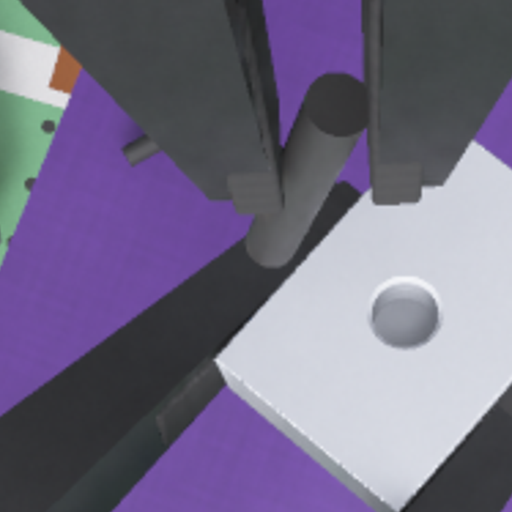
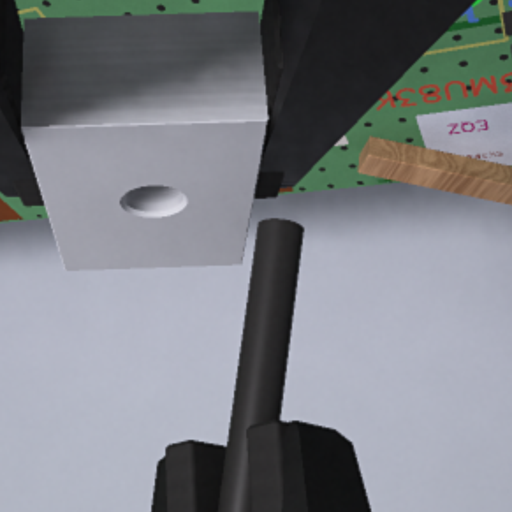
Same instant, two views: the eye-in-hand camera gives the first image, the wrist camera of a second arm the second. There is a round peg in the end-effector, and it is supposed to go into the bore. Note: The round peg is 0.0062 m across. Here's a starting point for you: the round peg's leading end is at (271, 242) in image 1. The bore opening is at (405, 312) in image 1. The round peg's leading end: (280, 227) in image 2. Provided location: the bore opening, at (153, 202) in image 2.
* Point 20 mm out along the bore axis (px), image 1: (409, 262)
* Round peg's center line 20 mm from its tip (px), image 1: (297, 188)
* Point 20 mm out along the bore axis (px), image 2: (158, 336)
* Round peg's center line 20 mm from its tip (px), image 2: (261, 375)
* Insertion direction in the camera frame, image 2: [-0.04, -0.94, 0.35]
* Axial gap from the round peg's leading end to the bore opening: 7 mm
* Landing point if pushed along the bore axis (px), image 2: (276, 179)
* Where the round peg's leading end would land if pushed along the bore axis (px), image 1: (275, 261)
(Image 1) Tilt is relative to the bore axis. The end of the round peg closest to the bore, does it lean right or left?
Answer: It leans left.
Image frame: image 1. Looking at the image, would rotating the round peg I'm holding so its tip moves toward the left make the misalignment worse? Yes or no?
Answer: Yes
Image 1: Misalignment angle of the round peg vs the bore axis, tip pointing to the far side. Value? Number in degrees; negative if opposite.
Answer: 3
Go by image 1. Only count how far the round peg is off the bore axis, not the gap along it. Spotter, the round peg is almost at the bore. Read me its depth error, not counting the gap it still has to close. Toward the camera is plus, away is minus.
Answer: -8 mm
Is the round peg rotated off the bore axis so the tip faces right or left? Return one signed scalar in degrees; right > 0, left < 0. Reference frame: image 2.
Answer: 11
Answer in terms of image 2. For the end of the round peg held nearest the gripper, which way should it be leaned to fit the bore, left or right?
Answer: right
